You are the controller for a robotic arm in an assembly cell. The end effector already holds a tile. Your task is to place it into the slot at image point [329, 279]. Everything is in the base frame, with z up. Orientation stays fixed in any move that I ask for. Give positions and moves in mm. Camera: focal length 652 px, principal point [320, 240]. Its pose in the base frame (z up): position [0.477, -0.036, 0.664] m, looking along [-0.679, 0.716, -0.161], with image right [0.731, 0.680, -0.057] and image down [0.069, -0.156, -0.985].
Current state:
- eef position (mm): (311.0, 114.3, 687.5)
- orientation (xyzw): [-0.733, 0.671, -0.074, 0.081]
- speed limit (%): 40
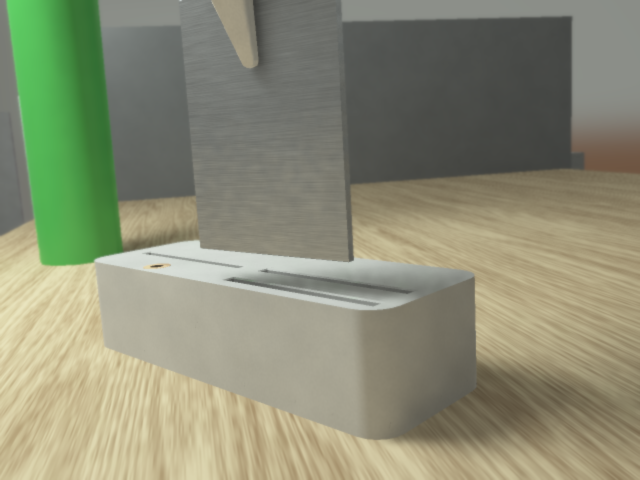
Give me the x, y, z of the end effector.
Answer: (311.0, 114.3, 687.5)
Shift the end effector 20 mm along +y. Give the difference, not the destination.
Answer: (0.0, 20.0, 0.0)
